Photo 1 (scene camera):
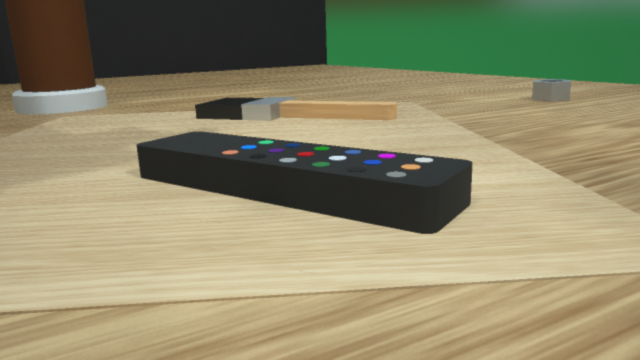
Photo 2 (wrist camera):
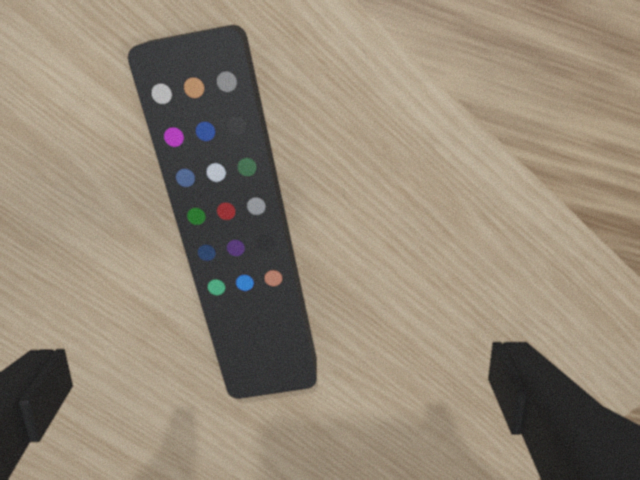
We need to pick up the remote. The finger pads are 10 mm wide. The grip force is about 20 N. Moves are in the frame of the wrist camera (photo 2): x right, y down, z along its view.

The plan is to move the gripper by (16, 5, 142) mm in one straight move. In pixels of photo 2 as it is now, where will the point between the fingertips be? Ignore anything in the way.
(335, 310)

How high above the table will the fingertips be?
-6 mm

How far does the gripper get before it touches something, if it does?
About 118 mm
